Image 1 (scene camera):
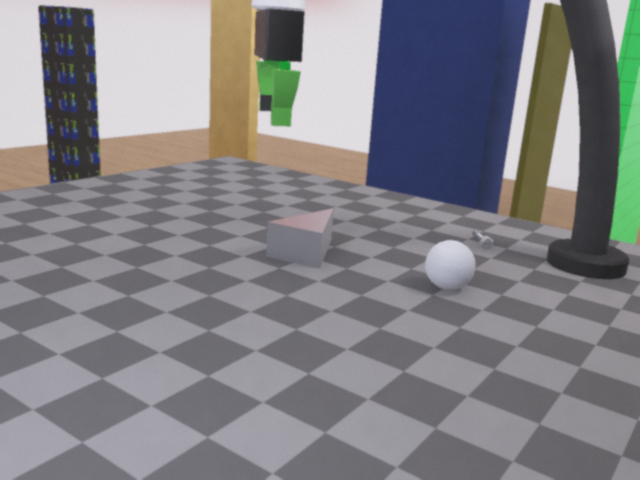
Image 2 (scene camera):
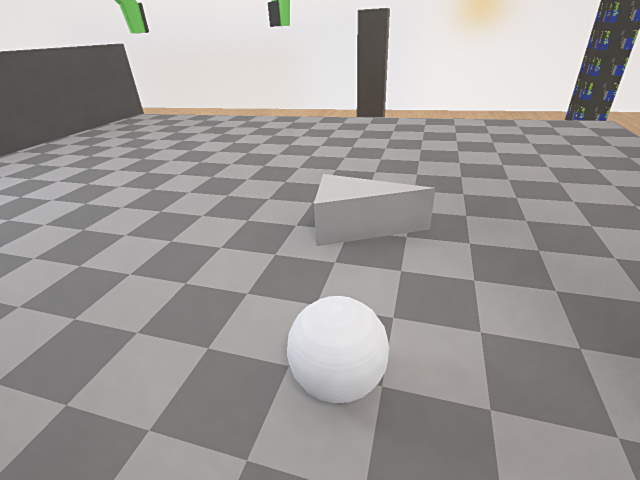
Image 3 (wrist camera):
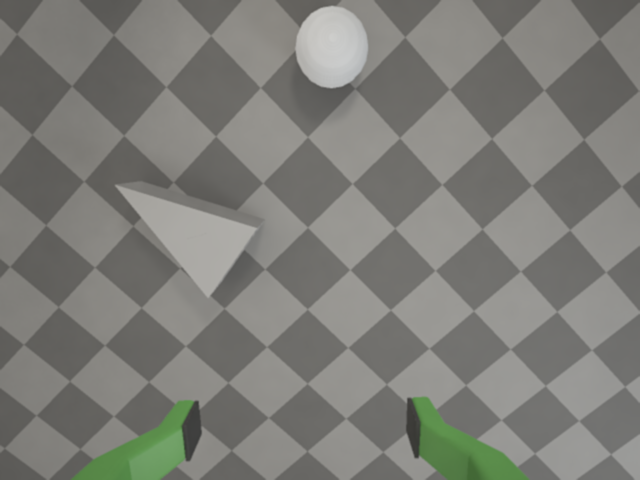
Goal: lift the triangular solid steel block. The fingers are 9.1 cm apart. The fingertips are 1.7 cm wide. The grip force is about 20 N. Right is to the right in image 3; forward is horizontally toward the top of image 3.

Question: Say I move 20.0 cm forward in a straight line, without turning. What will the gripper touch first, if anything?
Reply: Nothing
